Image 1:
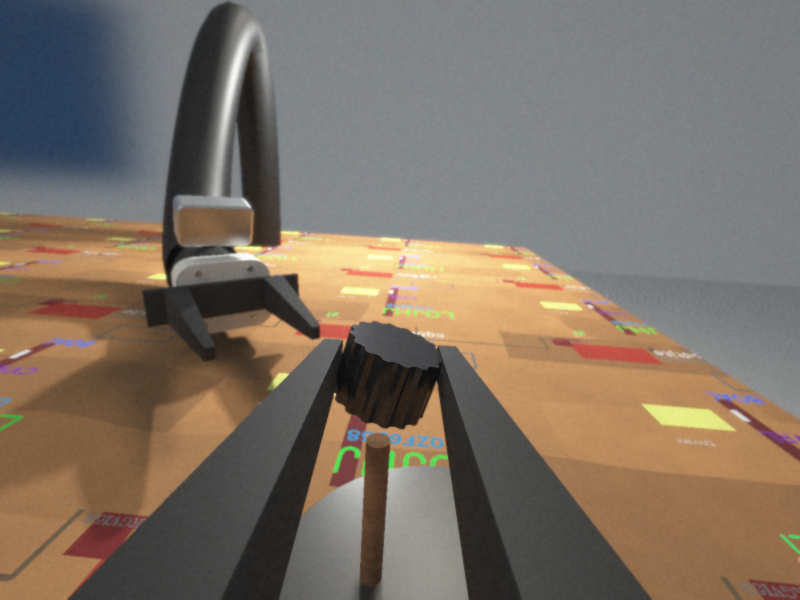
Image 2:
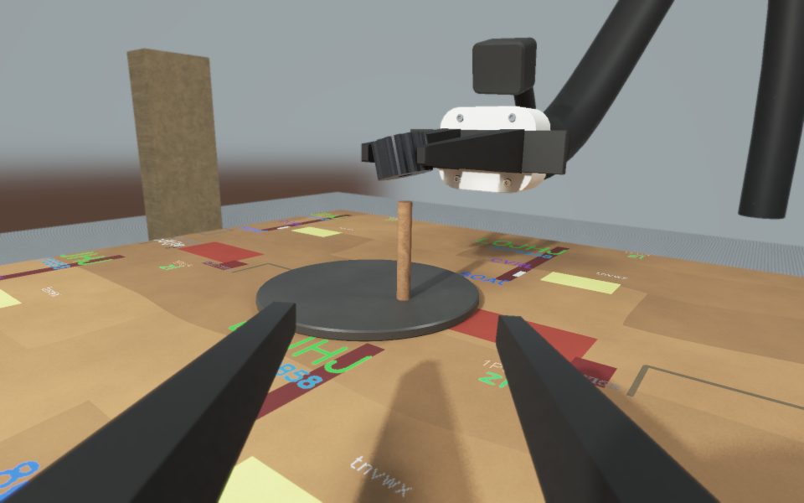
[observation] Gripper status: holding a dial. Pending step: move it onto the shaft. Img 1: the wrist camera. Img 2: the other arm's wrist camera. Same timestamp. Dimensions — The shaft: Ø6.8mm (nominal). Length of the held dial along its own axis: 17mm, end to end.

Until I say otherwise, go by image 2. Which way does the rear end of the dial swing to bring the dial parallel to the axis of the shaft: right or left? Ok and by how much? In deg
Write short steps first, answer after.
Leading end at (405, 175)
10 mm back along its center line: (401, 153)
If it were straight, that would be at (406, 153)
The difference has a component of 4.4 px left
At about 2.17 px/mm, that's 4.4 / 2.17 = 2.0 mm
Its rear end leans asin(2.0 / 10) = 12° that way, so its leading end points right
=> 12° right
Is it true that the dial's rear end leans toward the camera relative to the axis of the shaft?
No
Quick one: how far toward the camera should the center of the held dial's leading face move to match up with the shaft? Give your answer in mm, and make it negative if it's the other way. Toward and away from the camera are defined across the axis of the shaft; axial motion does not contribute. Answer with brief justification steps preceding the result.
Image 2: leading end at (405, 175), shaft at (405, 201)
Image 1: leading end at (378, 398), shaft at (378, 440)
Let g be the gap along the axis, d the offset away from image 2's camera, and s the offset to the right in image 2
s ≈ 0.1 mm
In image 2 it looks 12.1 mm out along the axis: 0.99 g + 0.14 d = 12.1
In image 1 it looks 10.7 mm out along the axis: 0.82 g - 0.48 d - 0.31 s = 10.7
Solving: g = 12.4 mm, d = -1.2 mm
=> -1.2
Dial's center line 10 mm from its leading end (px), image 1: (389, 366)
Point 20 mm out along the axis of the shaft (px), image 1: (381, 374)
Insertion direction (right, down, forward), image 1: [-0.06, 0.96, 0.26]
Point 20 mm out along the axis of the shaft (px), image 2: (405, 158)
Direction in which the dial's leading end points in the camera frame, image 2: [0.19, 0.98, 0.09]
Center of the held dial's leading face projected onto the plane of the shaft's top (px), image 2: (405, 202)
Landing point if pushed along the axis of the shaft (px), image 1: (375, 438)
